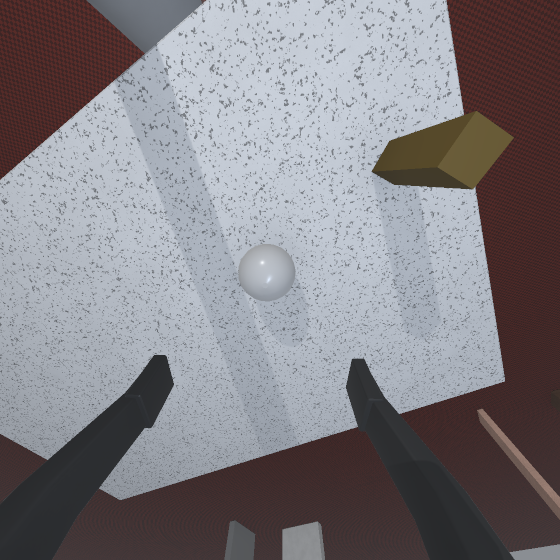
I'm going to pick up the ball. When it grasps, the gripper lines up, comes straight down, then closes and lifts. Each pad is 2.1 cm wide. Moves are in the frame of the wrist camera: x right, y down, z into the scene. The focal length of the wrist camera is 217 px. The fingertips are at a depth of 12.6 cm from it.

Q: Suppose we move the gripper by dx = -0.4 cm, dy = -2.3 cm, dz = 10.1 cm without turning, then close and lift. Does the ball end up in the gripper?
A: No.

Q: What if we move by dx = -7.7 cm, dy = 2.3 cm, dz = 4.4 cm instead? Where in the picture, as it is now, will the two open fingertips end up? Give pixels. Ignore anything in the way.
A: [100, 376] and [232, 378]

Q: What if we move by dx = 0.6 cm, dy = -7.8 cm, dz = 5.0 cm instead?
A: [208, 247] and [336, 250]
